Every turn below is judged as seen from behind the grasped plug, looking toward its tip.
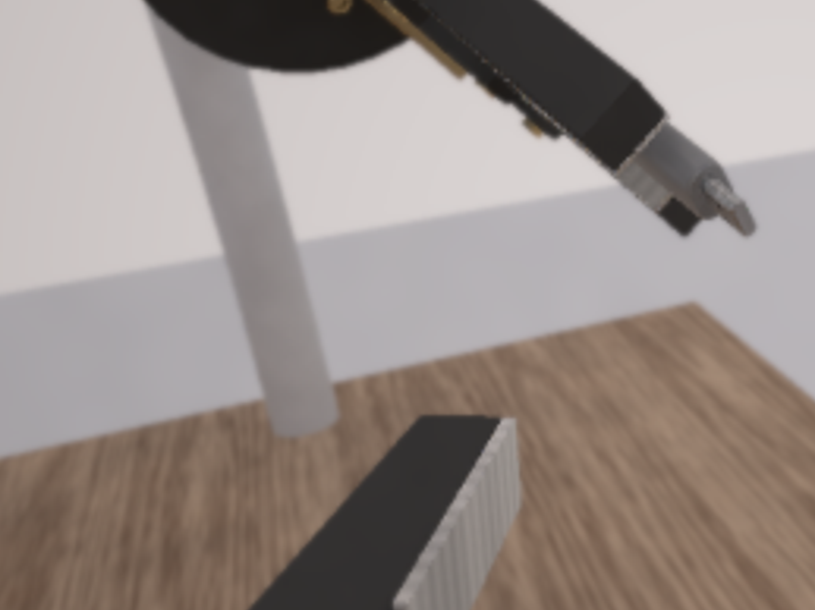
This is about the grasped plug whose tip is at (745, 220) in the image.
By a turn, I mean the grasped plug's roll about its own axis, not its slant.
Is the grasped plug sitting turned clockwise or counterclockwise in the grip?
Counterclockwise
